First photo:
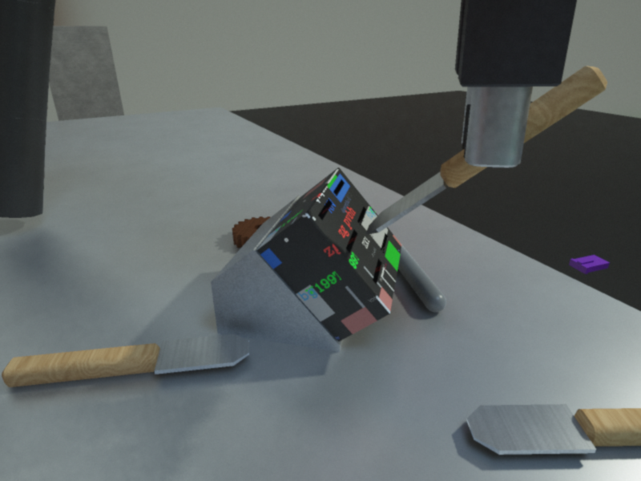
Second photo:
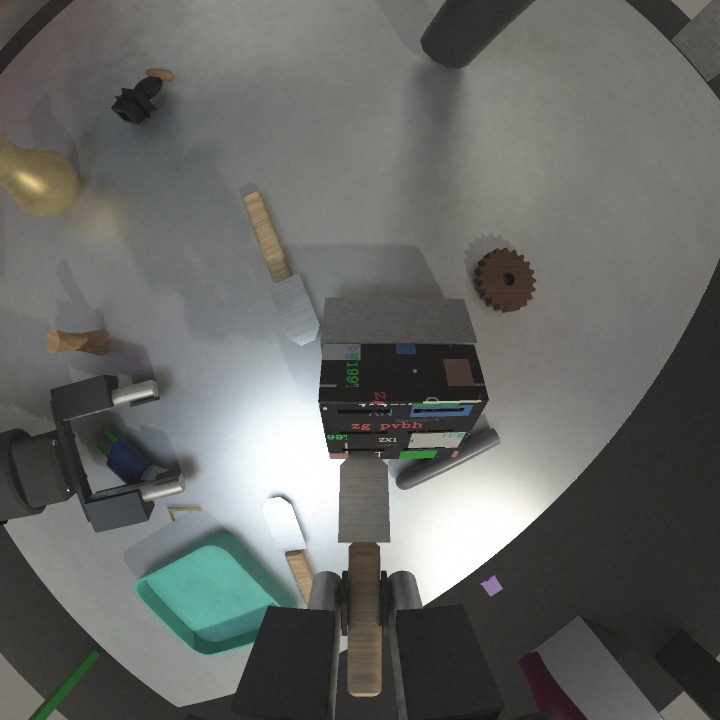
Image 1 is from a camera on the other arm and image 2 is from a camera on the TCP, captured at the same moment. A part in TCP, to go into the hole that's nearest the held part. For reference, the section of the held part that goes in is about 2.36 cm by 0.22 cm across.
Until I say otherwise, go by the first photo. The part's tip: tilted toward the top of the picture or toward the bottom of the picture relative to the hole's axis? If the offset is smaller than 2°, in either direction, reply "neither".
neither
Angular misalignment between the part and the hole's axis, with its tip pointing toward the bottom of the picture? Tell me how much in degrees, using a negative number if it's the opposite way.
0
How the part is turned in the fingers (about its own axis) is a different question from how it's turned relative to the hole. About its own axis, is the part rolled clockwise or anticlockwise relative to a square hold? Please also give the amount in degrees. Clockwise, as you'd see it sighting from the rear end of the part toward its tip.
0°
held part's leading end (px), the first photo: (368, 229)
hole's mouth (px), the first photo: (352, 240)
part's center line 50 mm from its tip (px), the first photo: (450, 174)
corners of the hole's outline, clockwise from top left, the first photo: (353, 228), (357, 233), (349, 253), (345, 248)
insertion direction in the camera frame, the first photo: [-0.73, 0.51, 0.45]
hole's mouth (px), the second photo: (363, 432)
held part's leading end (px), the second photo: (363, 451)
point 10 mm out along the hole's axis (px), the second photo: (363, 450)
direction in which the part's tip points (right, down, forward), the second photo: [0.00, -0.78, 0.63]
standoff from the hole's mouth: 10.9 mm
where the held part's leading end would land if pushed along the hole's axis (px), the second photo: (363, 432)
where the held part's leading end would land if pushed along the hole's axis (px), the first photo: (352, 240)
